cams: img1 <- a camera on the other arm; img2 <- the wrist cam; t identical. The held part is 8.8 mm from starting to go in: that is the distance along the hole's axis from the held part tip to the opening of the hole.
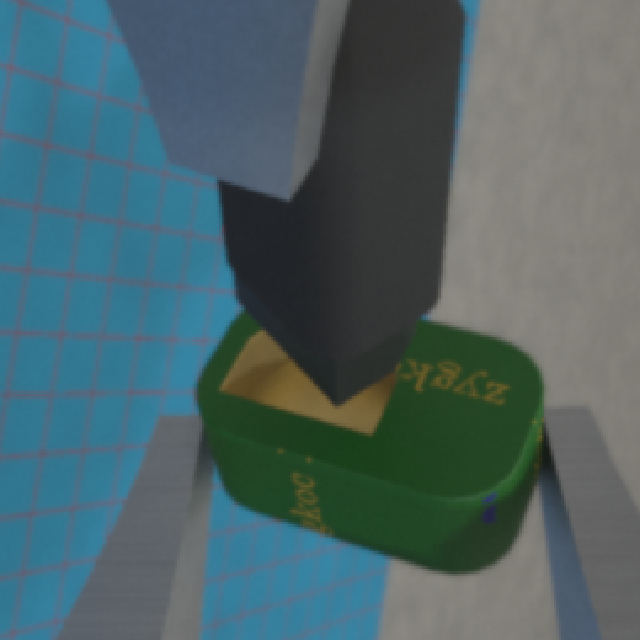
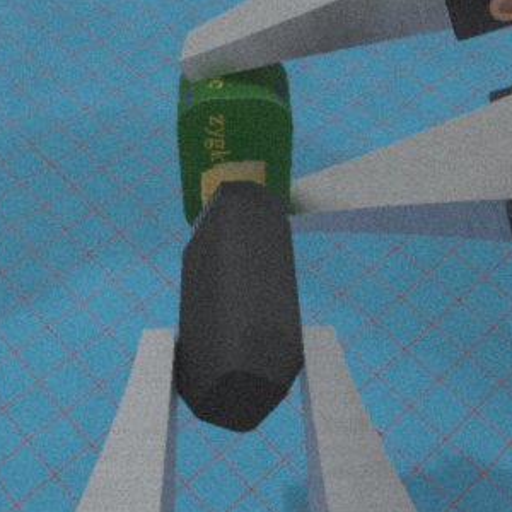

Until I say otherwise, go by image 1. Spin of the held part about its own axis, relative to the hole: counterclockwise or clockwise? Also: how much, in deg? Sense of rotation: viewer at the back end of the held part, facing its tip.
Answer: 29.8° clockwise

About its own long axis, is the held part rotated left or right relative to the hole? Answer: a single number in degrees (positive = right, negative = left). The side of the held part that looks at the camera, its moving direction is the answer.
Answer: -29.8

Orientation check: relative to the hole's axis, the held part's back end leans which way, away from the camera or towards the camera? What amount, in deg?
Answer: 2.5° towards

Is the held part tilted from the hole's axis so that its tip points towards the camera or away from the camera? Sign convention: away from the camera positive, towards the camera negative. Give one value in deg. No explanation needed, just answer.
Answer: 2.5
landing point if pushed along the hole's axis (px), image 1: (339, 373)
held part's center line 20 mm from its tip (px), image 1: (330, 197)
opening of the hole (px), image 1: (317, 367)
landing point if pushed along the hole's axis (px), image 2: (233, 185)
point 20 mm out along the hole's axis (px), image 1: (297, 249)
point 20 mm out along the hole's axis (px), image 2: (235, 262)
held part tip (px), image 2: (234, 214)

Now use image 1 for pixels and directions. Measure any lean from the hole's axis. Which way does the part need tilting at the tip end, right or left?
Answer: Right

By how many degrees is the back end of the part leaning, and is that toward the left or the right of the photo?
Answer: 4.6°, toward the right.
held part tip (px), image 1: (332, 324)
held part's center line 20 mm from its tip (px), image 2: (236, 279)

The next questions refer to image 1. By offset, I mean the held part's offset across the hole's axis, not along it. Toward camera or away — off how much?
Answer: 1.5 mm toward the camera.
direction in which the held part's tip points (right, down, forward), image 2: [0.05, -0.67, 0.74]
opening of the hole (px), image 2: (233, 195)
